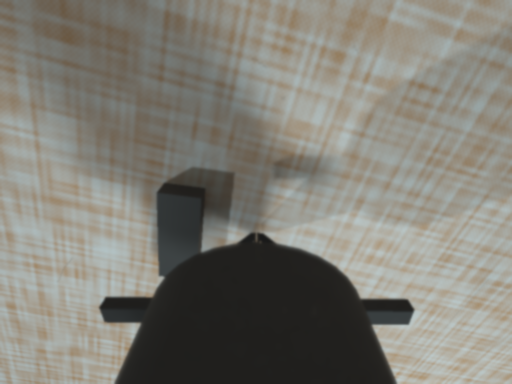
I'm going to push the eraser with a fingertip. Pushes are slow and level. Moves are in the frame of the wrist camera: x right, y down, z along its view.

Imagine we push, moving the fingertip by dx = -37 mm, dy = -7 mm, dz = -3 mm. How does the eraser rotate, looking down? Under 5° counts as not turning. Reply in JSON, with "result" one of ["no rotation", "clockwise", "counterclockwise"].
{"result": "counterclockwise"}
